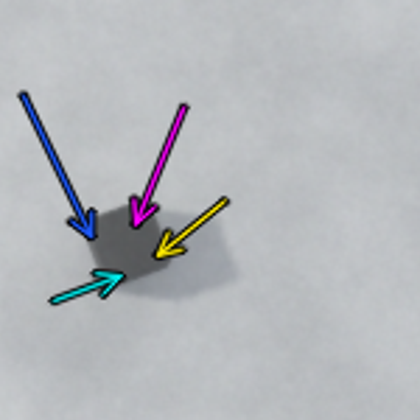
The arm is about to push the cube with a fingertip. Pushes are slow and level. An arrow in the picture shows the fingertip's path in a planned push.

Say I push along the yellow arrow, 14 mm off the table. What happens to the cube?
It slides, and turns clockwise by about 35° (seen from above).
